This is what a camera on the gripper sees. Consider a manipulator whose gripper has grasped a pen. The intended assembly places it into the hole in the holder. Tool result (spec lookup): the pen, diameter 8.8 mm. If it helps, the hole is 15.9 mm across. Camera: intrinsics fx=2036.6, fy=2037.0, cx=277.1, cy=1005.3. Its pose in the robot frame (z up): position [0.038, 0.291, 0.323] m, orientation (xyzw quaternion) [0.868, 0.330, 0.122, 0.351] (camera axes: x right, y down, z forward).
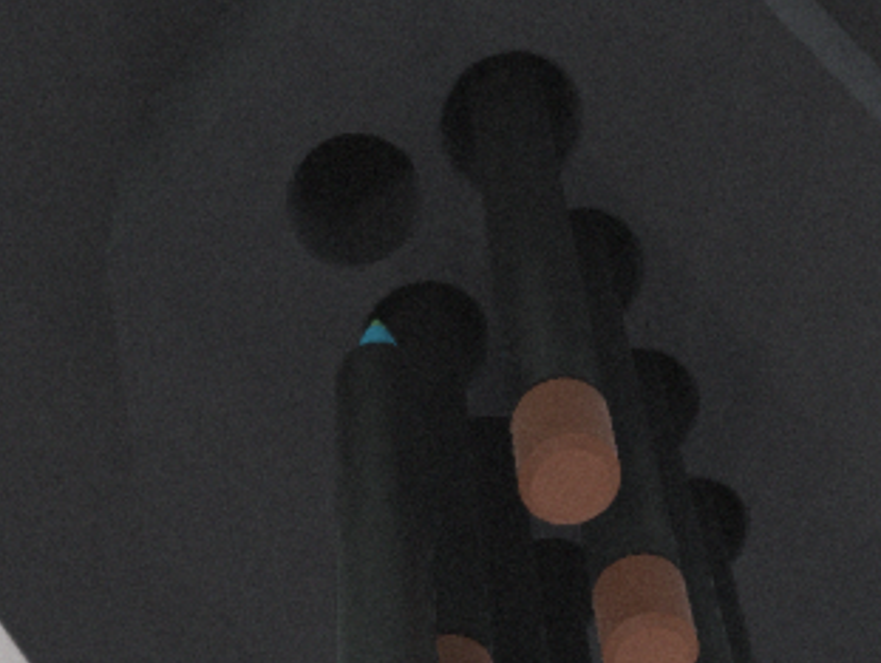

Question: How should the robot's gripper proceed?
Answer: It's lined up and straight, so guide it straight in.

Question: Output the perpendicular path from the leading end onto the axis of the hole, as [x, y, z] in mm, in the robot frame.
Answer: [-2.2, -0.5, 0.0]

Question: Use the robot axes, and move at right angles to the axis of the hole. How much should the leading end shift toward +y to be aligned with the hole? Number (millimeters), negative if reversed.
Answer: -0.5

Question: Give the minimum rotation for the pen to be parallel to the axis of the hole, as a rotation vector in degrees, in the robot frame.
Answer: [0, 0, 0]
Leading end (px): x=376, y=323
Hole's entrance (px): x=355, y=202
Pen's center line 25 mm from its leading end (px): x=379, y=435
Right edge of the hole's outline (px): x=422, y=199
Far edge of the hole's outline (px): x=357, y=266
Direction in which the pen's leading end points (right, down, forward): [0.02, -0.69, 0.72]
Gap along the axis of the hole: 30.1 mm
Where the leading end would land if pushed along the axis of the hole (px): x=372, y=211
